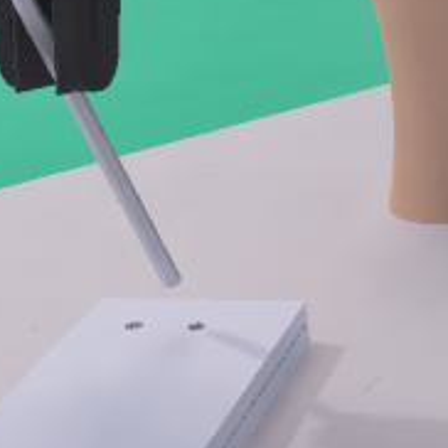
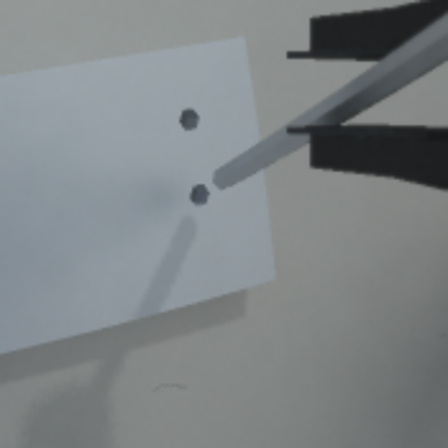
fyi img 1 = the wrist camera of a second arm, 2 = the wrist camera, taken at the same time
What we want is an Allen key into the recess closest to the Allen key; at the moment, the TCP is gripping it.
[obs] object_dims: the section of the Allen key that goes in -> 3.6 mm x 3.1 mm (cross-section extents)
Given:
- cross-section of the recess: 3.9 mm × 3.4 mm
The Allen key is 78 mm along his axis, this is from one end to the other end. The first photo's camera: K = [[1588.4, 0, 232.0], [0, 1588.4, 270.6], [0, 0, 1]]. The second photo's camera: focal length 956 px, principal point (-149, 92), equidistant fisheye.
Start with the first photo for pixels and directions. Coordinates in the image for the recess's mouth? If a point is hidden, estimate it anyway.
(196, 326)

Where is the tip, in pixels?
(173, 284)

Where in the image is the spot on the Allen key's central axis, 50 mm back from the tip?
(45, 41)

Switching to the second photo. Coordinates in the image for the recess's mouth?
(199, 195)

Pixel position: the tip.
(222, 179)

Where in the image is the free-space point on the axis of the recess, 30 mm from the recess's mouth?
(314, 207)

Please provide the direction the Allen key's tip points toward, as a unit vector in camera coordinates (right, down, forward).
[0.07, 0.26, 0.96]

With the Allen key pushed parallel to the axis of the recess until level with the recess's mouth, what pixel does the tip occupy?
(193, 176)

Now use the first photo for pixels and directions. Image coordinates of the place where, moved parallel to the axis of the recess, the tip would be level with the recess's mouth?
(179, 327)

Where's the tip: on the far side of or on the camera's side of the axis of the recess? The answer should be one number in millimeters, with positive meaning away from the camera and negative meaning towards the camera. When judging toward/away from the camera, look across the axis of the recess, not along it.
1

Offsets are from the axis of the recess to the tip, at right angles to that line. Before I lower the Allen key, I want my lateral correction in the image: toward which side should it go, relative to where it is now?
The right.

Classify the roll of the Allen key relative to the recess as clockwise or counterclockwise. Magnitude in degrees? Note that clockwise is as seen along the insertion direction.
Can't tell exactly from this view: probably between 12.0° clockwise and 17.0° counterclockwise. I'd look again from closer, or from another side.

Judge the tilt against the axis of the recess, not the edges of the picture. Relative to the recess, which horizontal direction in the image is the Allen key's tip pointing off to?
Right

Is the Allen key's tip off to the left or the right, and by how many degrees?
The right, 18.5°

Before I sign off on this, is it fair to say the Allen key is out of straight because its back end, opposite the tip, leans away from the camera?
No

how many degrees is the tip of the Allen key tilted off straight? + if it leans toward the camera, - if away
-6.2°
